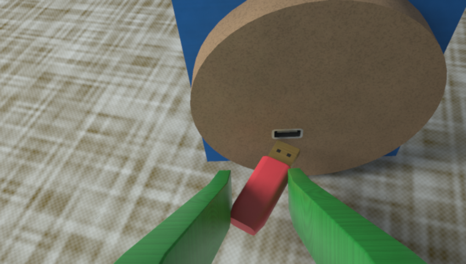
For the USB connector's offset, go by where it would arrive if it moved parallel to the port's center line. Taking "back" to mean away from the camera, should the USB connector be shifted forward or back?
forward
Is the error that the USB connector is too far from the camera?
Yes
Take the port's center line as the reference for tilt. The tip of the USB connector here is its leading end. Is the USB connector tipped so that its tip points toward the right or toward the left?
Its tip points toward the right.
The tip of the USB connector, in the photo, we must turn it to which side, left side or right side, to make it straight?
left
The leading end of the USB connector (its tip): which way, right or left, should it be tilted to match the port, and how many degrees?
Left, 30°
